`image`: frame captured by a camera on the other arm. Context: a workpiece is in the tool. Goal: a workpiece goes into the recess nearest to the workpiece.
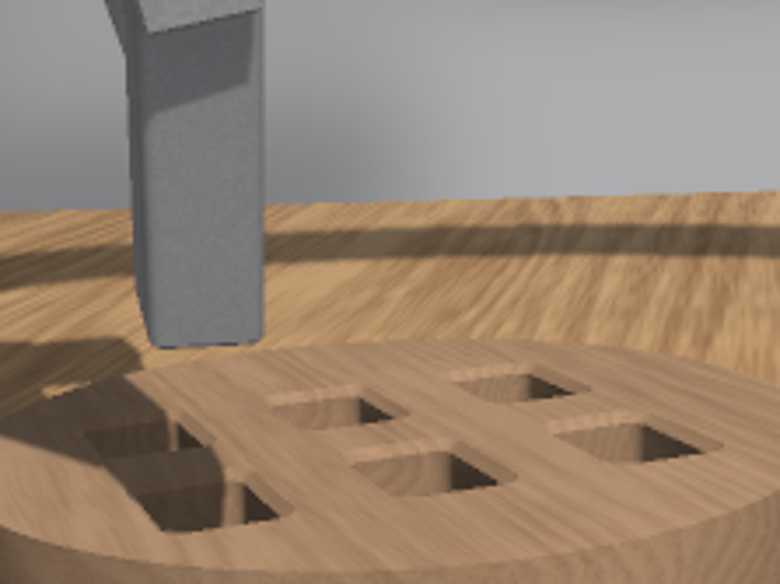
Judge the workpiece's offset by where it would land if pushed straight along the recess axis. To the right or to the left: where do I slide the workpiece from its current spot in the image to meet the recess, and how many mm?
To the left, 0.9 mm
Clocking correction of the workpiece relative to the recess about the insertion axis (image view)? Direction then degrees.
CCW 8 deg
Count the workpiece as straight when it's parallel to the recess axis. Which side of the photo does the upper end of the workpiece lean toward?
The right.
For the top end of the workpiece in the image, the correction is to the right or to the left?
left
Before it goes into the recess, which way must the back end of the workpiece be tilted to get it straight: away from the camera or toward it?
The back end must be tilted 11° away from the camera.
